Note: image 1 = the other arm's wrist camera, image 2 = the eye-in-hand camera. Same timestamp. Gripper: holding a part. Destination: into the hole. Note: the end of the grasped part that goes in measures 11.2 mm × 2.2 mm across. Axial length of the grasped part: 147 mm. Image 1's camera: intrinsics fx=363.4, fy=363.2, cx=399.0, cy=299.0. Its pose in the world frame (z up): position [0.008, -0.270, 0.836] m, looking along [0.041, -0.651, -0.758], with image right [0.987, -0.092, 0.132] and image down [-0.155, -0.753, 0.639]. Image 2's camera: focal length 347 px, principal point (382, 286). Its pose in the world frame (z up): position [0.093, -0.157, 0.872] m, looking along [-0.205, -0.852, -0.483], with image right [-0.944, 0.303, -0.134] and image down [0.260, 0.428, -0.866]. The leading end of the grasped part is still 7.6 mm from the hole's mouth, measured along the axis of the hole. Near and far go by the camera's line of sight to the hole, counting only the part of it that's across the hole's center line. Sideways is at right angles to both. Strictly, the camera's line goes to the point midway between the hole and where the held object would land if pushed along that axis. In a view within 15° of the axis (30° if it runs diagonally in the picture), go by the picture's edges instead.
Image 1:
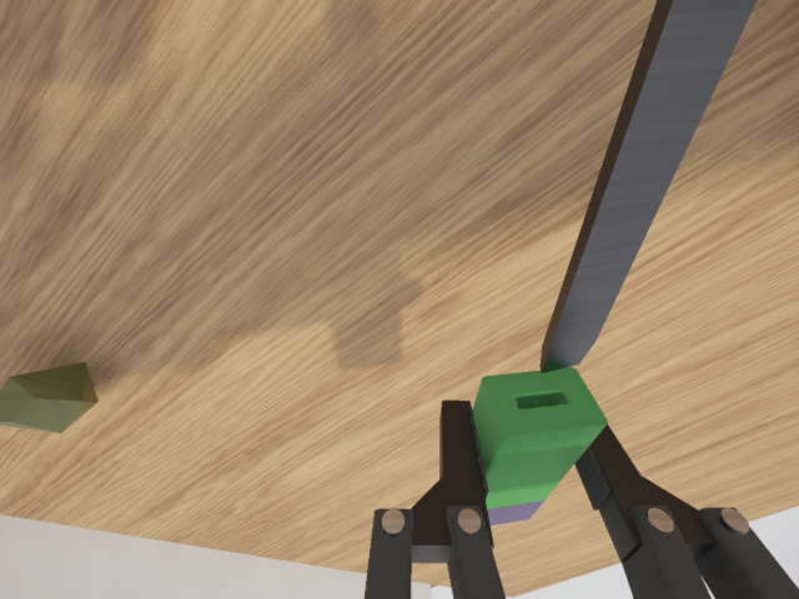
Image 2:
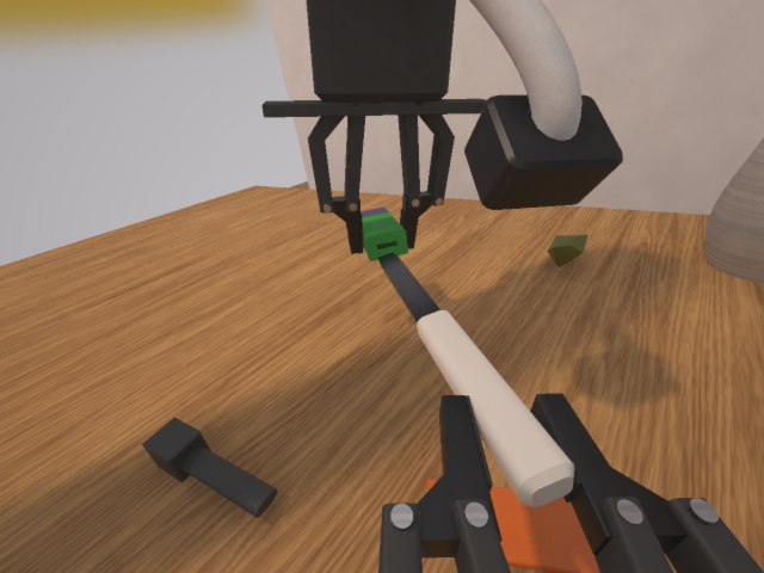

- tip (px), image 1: (559, 367)
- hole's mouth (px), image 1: (542, 399)
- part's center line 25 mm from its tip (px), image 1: (595, 278)
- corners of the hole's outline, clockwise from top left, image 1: (514, 396), (563, 390), (569, 402), (519, 407)
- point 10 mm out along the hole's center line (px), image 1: (555, 373)
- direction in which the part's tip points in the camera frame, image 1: [0.03, 0.76, 0.65]
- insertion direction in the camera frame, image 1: [-0.03, 0.74, 0.67]
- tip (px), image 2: (385, 255)
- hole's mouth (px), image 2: (387, 245)
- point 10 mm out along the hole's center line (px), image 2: (390, 251)
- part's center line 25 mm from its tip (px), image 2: (397, 272)
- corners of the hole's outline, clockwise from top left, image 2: (377, 245), (396, 241), (397, 246), (378, 250)
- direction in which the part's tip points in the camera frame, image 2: [-0.25, -0.44, 0.87]
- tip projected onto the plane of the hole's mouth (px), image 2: (383, 251)
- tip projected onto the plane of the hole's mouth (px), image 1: (549, 386)

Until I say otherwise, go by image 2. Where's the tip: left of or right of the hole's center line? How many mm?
4.0 mm left

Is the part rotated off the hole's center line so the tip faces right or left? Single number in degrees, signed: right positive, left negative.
-2

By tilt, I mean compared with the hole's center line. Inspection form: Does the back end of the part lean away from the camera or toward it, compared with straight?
The back end leans 3° away from the camera.

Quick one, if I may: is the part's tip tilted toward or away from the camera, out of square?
Toward

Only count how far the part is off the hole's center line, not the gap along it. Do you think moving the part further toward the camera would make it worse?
No

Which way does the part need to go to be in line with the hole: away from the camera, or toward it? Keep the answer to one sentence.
It needs to go toward the camera.

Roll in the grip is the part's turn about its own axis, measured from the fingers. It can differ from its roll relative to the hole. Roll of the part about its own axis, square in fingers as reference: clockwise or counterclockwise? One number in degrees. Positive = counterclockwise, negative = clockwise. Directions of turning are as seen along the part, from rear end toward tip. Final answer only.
+14

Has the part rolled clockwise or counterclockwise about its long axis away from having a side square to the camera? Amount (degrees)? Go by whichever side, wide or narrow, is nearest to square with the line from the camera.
18° clockwise

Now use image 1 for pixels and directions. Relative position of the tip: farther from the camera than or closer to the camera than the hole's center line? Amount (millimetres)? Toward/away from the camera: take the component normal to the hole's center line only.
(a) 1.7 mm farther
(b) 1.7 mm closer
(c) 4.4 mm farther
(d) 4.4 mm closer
c

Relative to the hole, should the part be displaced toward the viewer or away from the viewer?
Toward the viewer
